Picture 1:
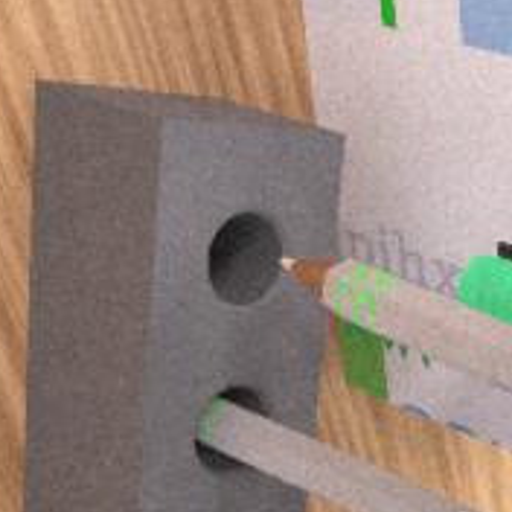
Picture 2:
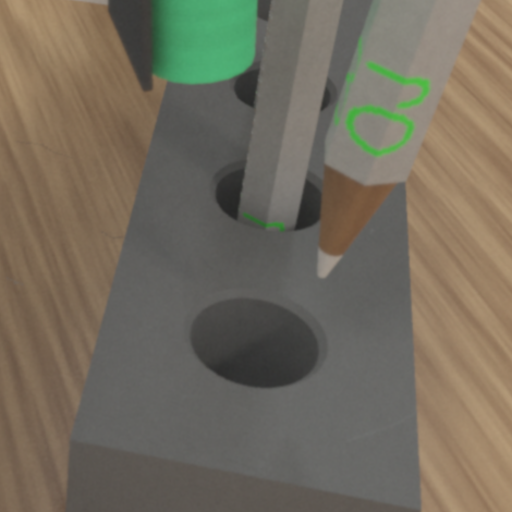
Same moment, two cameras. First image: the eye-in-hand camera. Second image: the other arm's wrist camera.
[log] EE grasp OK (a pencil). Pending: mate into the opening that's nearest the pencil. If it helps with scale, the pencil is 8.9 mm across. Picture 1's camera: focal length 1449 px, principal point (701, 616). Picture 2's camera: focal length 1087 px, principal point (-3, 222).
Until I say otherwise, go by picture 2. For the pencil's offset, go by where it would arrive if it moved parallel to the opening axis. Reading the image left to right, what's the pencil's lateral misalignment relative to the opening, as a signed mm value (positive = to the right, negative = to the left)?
+5.5 mm
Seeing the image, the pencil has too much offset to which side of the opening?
The right
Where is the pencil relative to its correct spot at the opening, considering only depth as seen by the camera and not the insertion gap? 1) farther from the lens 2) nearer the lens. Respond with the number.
2
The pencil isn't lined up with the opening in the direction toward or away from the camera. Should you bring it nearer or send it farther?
Farther
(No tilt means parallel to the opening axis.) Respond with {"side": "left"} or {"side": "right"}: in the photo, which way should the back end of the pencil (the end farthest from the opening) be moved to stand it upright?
{"side": "left"}
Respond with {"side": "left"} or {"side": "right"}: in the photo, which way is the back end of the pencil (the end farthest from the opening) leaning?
{"side": "right"}
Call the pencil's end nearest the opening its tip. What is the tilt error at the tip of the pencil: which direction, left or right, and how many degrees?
Left, 5°
